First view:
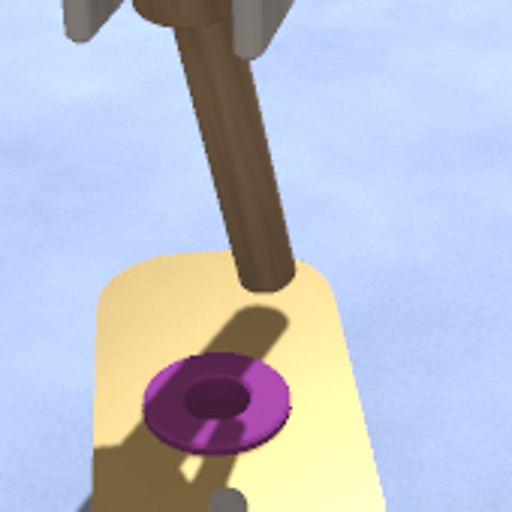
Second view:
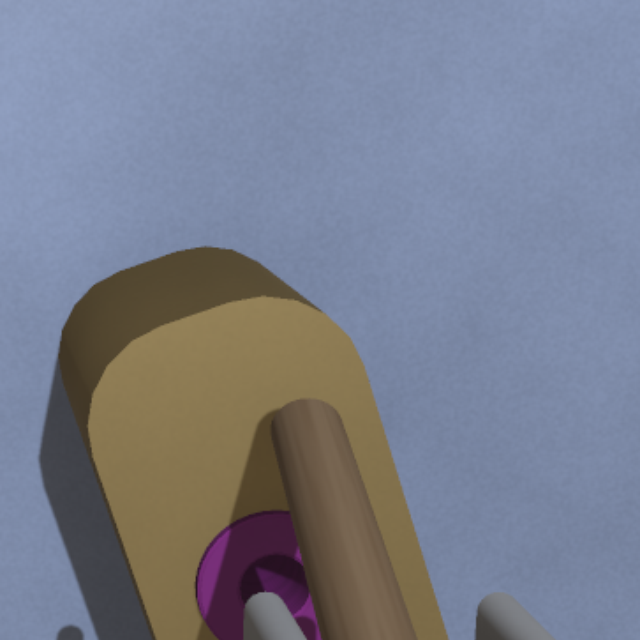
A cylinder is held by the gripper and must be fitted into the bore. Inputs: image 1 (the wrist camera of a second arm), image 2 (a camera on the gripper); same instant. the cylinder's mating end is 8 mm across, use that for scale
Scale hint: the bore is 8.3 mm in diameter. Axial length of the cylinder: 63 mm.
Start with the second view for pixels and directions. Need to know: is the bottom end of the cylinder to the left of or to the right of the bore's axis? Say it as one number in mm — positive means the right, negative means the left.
1.3

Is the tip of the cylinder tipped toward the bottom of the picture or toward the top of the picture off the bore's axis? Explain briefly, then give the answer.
Tip at (305, 424)
30 mm back along its center line: (353, 587)
If it were straight, that would be at (397, 524)
The difference has a component of 67.7 px toward the bottom of the picture
At about 10.18 px/mm, that's 67.7 / 10.18 = 6.7 mm
Its rear end leans asin(6.7 / 30) = 13° that way, so its tip points toward the top of the picture
So: up

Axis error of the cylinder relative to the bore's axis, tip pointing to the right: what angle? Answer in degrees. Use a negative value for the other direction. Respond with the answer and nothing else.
6

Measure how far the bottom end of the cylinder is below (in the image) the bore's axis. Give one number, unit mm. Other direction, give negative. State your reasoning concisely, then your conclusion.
Tip at (305, 424), bore at (276, 589)
Gap along the axis ≈ 3.5 mm
Pushed straight in, it lands at (296, 414)
Its miss has a component of 174.6 px toward the top of the picture
Scale that way ≈ 8.13 px/mm
Offset = 174.6 / 8.13 = 21.5 mm
So: -21.5

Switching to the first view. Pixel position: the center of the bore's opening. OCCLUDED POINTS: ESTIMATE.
(216, 396)

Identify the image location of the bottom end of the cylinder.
(268, 278)

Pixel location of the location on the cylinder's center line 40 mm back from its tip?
(211, 43)

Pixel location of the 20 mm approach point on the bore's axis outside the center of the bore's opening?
(212, 262)

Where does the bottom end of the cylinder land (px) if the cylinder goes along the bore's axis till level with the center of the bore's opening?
(268, 299)
